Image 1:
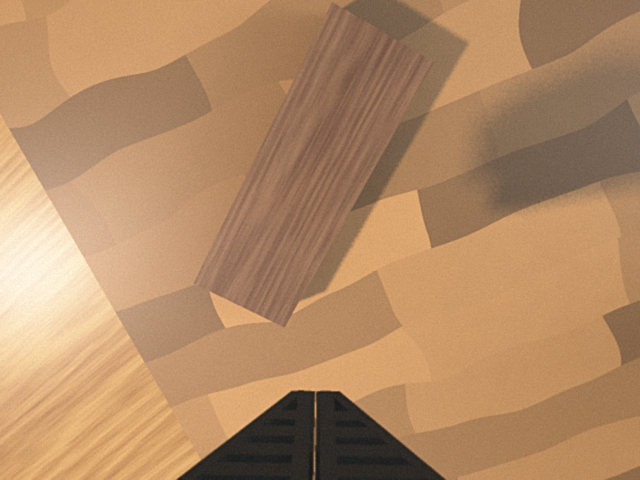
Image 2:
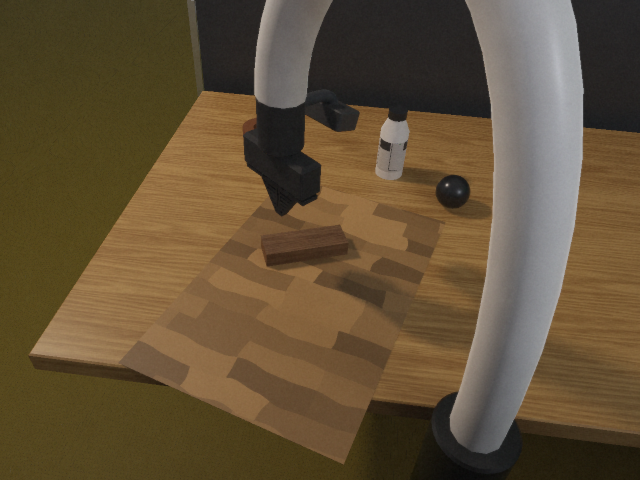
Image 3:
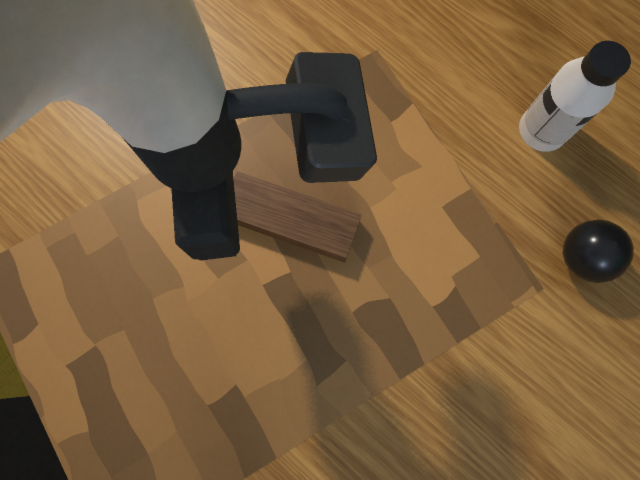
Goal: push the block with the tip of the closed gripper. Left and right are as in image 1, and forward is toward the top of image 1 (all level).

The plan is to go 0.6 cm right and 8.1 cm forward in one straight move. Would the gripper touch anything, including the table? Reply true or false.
false
